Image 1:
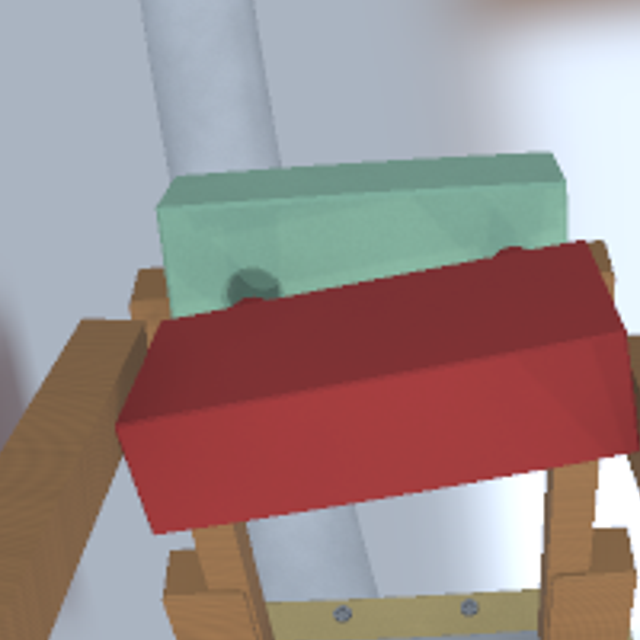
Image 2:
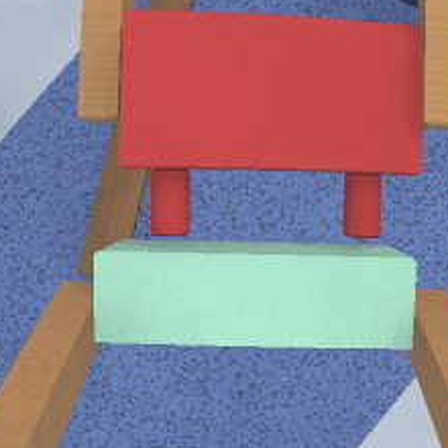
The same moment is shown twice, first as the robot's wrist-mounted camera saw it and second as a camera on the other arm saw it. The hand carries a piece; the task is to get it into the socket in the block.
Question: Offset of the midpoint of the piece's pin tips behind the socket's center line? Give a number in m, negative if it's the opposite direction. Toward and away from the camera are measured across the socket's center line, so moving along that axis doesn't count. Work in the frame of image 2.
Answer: 0.0002
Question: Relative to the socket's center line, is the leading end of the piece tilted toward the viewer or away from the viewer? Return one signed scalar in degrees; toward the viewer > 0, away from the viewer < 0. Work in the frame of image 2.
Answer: 0
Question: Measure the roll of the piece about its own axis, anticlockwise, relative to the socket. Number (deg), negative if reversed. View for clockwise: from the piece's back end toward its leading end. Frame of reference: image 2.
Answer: 8
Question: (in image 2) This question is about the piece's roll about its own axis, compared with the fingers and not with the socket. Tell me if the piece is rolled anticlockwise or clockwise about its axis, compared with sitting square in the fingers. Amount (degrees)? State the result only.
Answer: Anticlockwise, 14 deg
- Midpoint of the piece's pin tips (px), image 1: (382, 294)
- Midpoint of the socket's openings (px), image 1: (382, 289)
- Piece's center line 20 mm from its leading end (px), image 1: (380, 346)
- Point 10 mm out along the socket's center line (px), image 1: (382, 313)
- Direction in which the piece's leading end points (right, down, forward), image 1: [0.01, -0.40, 0.92]
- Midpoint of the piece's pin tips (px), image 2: (267, 235)
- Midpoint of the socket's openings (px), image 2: (267, 248)
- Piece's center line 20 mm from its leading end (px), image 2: (269, 146)
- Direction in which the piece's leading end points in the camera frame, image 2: [-0.02, 0.99, 0.15]
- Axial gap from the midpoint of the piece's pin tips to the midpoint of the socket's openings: 0.0028 m
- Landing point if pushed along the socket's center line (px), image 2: (267, 248)
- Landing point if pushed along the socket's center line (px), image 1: (382, 288)
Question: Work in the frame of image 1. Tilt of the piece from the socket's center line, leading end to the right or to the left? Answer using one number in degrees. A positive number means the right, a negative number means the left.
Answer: 0
